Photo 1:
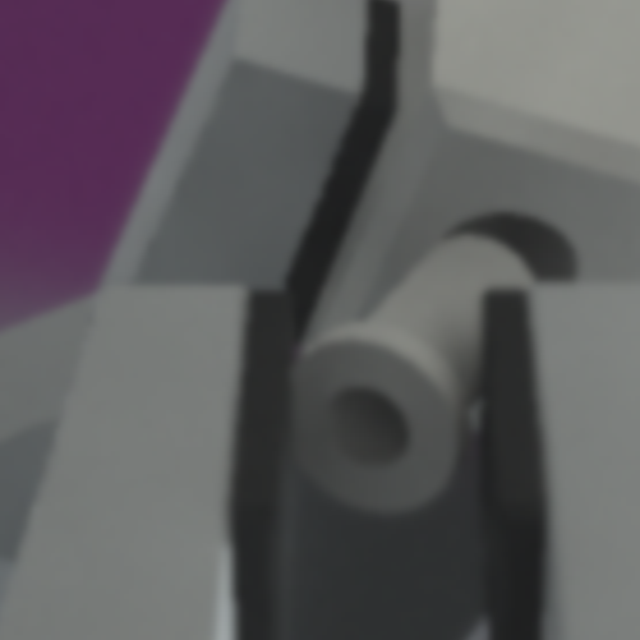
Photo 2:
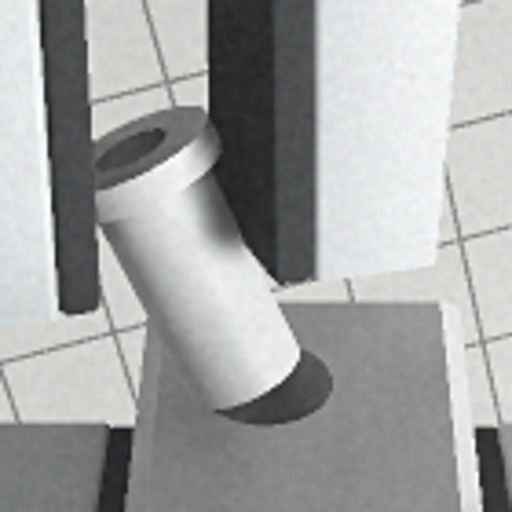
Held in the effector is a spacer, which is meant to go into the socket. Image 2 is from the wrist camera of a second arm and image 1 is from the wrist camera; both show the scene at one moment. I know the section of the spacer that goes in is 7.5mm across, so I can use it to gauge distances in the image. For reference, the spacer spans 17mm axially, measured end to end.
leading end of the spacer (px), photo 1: [477, 294]
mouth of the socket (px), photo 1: [505, 267]
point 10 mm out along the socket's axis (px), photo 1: [502, 389]
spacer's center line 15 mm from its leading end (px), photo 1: [378, 413]
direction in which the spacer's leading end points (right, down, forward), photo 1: [0.37, -0.34, 0.86]
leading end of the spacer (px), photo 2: [245, 373]
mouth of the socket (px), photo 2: [265, 383]
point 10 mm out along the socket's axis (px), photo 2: [264, 254]
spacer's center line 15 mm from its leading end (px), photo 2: [141, 172]
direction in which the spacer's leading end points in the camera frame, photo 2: [0.40, 0.82, 0.41]
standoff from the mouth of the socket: 1.7 mm
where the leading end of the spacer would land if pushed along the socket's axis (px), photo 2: [245, 394]
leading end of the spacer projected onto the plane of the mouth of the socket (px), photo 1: [478, 274]

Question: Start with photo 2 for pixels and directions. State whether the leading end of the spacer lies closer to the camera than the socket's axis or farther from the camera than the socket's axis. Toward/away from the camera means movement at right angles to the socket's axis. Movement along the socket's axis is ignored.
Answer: closer

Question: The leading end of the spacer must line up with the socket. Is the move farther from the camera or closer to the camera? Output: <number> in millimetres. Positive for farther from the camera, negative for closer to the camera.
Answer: 1.1

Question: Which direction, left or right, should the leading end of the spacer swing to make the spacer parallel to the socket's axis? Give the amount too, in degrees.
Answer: left, 23 degrees

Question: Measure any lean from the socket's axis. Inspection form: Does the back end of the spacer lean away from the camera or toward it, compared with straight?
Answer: The back end leans 10° away from the camera.

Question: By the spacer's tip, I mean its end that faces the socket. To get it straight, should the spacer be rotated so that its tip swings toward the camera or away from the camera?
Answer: Away from the camera
